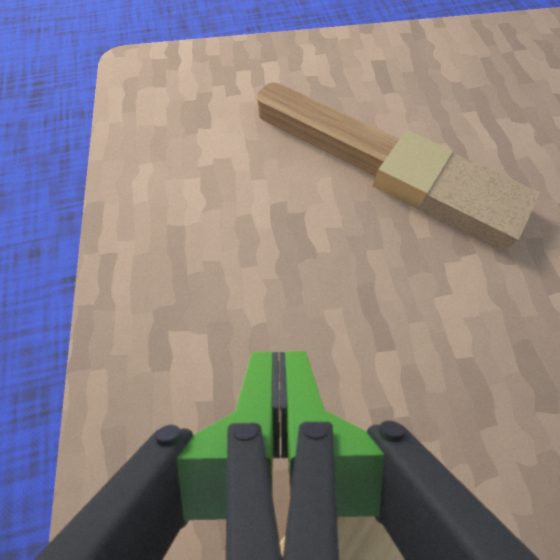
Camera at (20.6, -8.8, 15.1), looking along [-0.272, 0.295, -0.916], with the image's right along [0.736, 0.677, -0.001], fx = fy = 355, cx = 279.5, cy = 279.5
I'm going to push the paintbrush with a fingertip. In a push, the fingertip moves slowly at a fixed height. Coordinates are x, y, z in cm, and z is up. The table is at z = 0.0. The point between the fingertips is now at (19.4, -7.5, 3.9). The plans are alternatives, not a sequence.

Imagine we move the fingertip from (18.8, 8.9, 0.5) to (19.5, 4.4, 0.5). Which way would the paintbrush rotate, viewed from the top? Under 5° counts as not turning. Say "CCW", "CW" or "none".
CW

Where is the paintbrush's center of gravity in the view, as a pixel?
(393, 160)

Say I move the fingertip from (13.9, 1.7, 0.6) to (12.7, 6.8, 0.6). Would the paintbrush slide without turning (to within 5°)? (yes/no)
no

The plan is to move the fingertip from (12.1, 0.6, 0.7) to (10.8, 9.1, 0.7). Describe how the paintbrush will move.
It slides, and turns clockwise by about 40° (seen from above).

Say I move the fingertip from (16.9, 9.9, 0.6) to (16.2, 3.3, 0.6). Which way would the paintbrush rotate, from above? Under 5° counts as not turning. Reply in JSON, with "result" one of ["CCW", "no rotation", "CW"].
{"result": "CW"}
